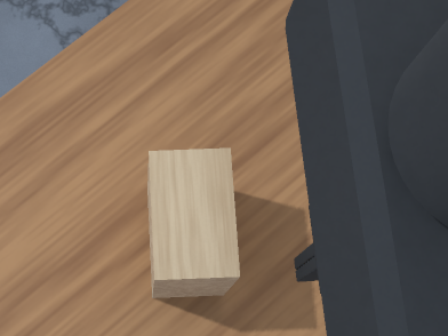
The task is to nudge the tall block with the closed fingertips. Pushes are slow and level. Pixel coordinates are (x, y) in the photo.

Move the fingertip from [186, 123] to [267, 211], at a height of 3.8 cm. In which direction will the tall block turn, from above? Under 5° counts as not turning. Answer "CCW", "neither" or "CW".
CW
